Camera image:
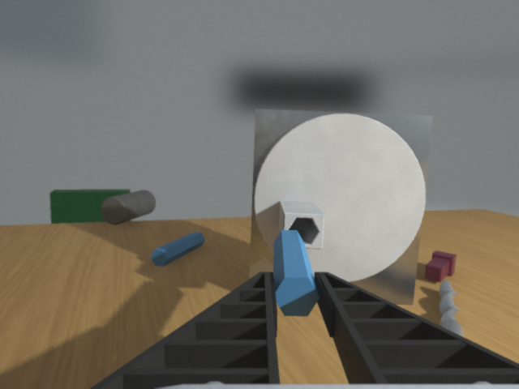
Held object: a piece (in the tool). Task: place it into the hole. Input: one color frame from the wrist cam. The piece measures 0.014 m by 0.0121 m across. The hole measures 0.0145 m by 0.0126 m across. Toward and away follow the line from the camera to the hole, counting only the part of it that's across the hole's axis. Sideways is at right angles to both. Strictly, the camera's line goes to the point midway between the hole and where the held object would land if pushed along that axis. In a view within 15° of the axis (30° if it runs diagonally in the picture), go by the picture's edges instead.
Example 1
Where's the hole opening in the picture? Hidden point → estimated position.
(303, 231)
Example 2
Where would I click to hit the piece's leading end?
(289, 243)
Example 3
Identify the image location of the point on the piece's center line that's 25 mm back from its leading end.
(291, 260)
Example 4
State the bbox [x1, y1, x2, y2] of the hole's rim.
[288, 217, 318, 244]
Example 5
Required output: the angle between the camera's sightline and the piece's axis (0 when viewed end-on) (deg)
16
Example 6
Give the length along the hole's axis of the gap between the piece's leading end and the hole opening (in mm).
3.8
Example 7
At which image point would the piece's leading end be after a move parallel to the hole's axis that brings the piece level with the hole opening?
(288, 240)
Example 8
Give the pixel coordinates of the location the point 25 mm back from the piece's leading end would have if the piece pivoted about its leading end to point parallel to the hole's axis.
(294, 260)
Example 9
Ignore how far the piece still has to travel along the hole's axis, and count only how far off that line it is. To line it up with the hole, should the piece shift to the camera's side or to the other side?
the camera's side
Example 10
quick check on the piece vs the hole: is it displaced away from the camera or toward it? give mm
away from the camera, 1.7 mm
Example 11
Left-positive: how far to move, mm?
-8.2 mm
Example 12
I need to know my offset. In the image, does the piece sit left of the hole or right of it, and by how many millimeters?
Left of it, 8.2 mm
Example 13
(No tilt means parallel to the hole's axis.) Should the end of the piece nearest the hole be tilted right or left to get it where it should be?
left
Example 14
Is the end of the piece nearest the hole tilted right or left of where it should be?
right
